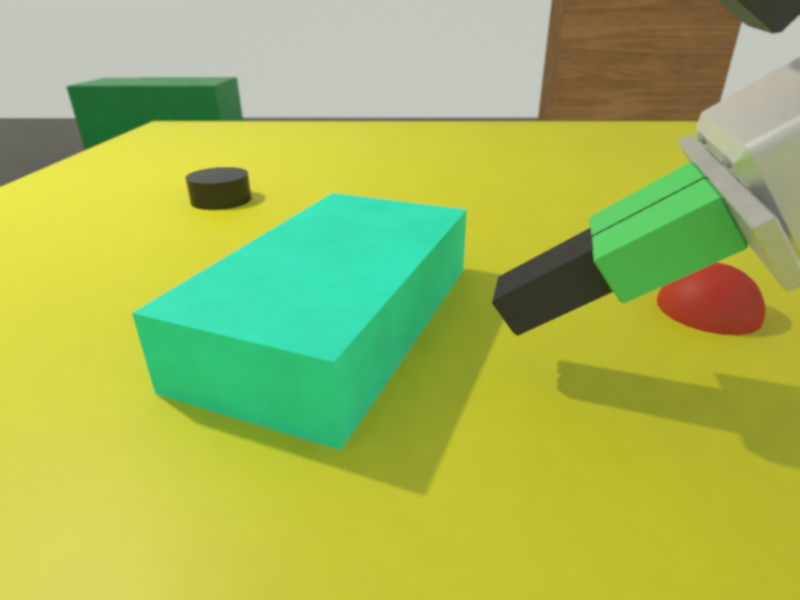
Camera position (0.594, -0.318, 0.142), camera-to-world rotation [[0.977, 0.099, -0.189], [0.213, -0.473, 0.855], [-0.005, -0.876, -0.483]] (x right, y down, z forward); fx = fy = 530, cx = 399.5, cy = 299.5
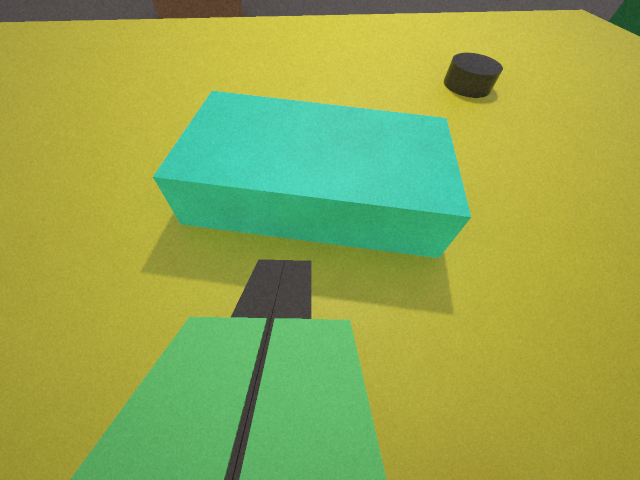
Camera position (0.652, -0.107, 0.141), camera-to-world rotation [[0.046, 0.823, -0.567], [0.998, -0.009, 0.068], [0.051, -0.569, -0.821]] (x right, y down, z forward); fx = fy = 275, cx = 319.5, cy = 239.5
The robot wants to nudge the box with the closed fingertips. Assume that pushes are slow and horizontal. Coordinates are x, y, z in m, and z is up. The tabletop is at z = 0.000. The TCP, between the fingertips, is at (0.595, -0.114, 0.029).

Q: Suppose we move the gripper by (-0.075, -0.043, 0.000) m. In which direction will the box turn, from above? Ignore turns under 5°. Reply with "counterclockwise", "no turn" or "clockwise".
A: clockwise

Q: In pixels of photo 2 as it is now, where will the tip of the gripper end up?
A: (215, 165)

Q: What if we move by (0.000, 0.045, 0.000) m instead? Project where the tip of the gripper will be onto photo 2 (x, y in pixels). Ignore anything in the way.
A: (384, 276)

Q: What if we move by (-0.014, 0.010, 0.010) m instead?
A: (306, 240)

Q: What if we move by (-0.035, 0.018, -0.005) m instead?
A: (319, 223)
